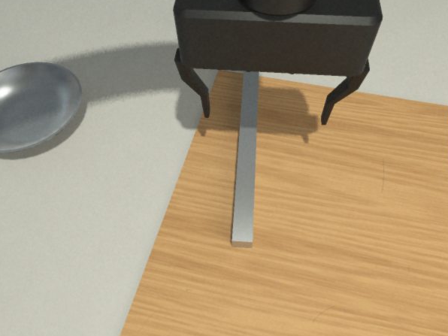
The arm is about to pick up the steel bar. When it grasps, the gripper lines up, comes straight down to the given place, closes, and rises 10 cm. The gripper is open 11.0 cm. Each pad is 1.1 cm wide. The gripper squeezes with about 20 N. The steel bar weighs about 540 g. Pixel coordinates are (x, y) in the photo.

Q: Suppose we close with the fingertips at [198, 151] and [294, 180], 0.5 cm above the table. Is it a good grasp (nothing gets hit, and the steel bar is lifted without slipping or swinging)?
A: No
